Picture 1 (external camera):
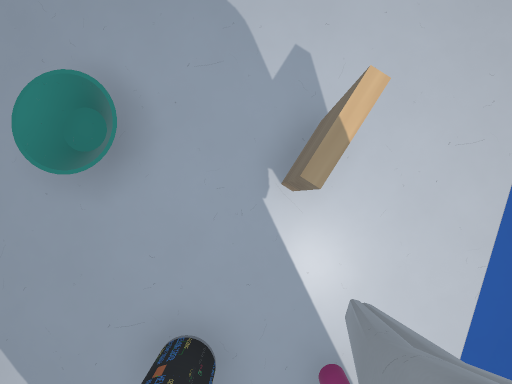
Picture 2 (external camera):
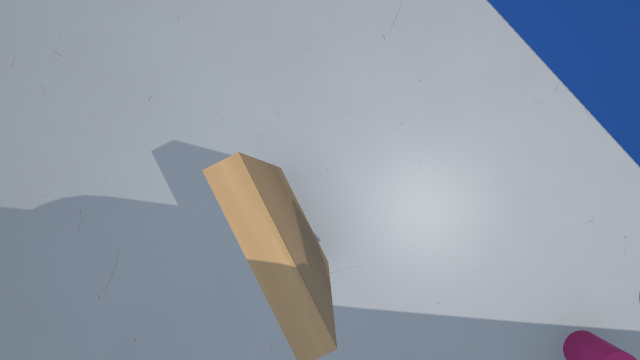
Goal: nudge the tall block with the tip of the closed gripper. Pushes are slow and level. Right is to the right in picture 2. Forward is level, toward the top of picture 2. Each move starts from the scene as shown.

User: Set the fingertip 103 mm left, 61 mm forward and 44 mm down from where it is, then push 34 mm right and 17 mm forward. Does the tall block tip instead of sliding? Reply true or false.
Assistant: true

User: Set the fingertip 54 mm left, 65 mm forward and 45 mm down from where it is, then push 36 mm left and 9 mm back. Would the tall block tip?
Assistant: Yes.

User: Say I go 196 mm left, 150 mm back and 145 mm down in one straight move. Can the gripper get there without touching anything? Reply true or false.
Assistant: false

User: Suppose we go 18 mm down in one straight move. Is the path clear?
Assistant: Yes.

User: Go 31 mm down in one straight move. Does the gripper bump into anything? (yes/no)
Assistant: no
